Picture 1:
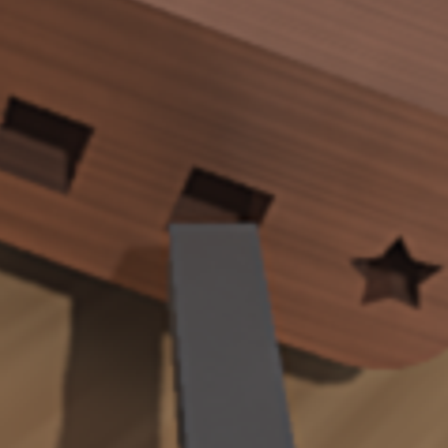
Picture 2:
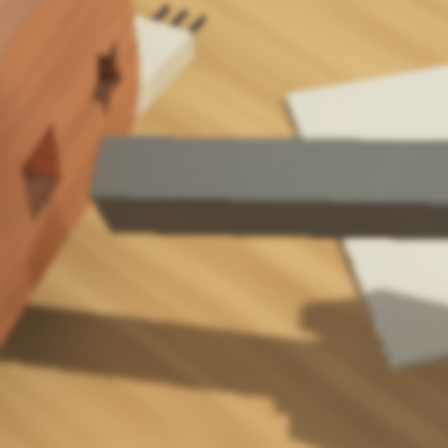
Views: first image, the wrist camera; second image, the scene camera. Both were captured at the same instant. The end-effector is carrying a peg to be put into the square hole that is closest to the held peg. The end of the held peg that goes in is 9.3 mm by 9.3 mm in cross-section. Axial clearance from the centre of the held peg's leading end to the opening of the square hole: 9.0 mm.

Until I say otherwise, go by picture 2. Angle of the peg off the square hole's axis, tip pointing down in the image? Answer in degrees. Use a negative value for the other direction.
10

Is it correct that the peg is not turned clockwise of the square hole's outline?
Yes

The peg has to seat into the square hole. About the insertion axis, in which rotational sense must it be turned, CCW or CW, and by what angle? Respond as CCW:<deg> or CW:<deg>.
CW:19

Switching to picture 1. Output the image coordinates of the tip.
(211, 258)

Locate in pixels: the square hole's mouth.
(218, 213)

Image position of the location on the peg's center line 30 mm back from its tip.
(231, 426)

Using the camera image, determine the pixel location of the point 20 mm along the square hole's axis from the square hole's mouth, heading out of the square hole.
(200, 320)

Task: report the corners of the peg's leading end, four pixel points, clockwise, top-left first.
(169, 222), (256, 222), (252, 293), (167, 294)

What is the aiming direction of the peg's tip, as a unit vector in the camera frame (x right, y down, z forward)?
[-0.06, -0.31, 0.95]

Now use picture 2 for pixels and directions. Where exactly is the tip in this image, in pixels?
(104, 185)

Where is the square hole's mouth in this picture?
(42, 173)

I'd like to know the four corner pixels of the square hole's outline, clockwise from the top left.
(52, 121), (62, 179), (32, 225), (21, 166)

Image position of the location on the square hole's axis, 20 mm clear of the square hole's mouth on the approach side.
(181, 201)

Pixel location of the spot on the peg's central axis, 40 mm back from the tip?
(399, 190)

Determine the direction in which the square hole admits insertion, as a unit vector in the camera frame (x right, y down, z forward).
[-0.95, -0.23, 0.22]

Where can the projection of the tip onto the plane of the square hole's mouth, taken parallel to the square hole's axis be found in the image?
(42, 172)

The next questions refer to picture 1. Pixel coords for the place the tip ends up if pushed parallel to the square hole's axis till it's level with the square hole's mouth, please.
(219, 212)
